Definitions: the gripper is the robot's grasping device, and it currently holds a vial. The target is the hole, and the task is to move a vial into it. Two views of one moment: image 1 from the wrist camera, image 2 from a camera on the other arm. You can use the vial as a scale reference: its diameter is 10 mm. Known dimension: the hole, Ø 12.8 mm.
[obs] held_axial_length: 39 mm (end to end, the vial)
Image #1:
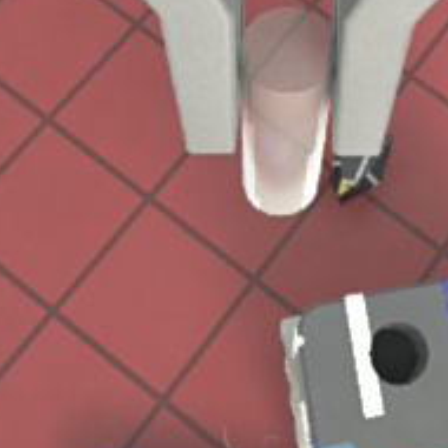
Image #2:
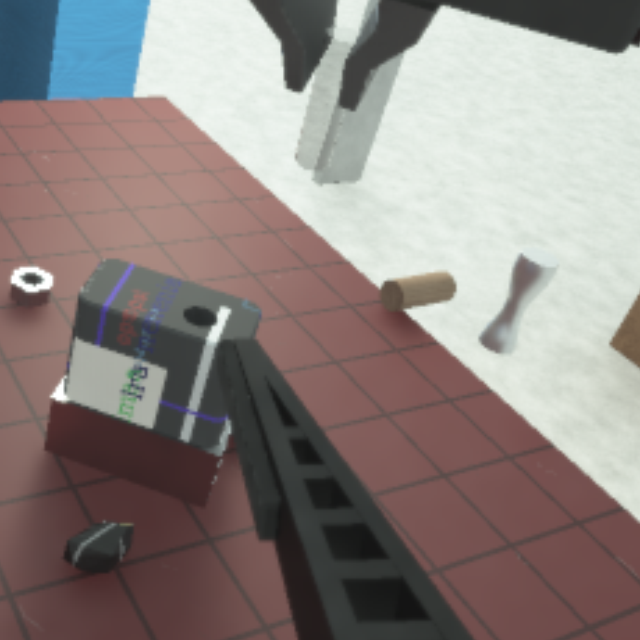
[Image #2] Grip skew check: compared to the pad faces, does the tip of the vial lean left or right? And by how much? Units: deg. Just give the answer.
1 degree right

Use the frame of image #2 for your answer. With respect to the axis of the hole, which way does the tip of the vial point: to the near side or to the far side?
far side

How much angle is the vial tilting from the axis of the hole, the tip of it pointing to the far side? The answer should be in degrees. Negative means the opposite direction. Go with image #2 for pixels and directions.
7

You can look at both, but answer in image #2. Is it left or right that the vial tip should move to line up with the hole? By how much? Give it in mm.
20.4 mm left

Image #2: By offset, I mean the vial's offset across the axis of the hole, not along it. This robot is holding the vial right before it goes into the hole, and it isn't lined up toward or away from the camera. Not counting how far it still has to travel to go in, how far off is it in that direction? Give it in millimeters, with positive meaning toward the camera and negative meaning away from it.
+23.5 mm

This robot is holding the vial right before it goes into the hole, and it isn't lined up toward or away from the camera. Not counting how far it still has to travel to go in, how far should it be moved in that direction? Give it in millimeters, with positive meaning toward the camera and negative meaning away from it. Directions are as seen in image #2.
-23.5 mm

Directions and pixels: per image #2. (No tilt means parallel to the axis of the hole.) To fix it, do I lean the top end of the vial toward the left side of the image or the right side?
Right side

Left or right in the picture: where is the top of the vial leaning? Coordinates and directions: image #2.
Left

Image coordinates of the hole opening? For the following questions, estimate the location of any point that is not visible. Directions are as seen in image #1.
(398, 353)

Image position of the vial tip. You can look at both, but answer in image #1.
(280, 182)

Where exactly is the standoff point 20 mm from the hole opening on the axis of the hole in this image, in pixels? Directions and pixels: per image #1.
(411, 346)

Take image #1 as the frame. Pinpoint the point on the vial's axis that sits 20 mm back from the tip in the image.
(284, 123)

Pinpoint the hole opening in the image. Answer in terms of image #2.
(200, 316)

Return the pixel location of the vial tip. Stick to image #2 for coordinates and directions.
(311, 162)

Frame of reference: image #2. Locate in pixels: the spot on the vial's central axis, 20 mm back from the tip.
(328, 99)

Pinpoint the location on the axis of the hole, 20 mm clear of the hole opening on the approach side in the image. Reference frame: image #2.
(212, 270)

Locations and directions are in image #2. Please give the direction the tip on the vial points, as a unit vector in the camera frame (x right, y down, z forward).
[-0.08, 0.75, 0.65]

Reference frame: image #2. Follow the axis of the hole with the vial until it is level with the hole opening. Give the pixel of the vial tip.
(246, 370)

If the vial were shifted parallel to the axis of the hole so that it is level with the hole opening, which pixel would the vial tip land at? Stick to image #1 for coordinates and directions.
(279, 265)

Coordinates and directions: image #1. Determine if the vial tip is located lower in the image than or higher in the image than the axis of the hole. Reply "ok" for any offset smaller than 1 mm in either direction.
higher
